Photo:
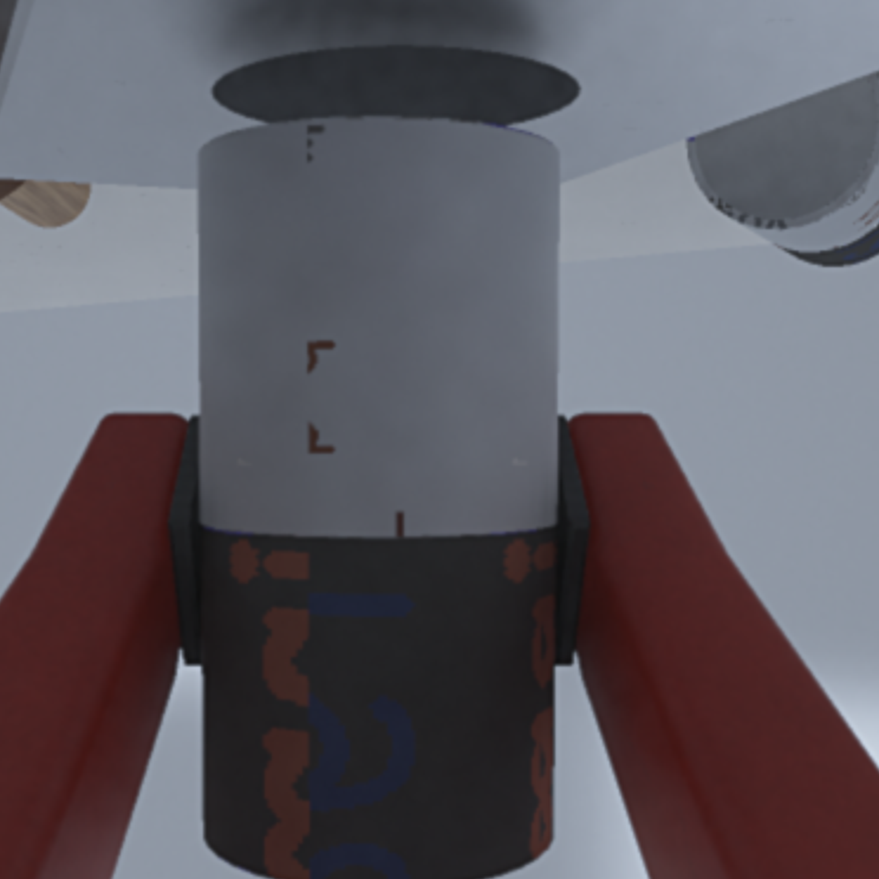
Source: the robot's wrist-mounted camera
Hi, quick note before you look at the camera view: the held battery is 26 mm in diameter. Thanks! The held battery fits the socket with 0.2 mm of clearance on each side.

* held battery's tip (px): [378, 153]
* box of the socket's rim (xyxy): [212, 45, 579, 135]
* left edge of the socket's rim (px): [213, 97]
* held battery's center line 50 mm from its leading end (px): [378, 833]
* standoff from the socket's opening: 4.1 mm
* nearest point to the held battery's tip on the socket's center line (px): [395, 153]
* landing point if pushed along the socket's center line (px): [378, 96]

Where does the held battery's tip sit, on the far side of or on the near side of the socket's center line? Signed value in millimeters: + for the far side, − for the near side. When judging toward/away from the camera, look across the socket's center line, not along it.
-0.2
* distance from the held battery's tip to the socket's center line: 1.2 mm
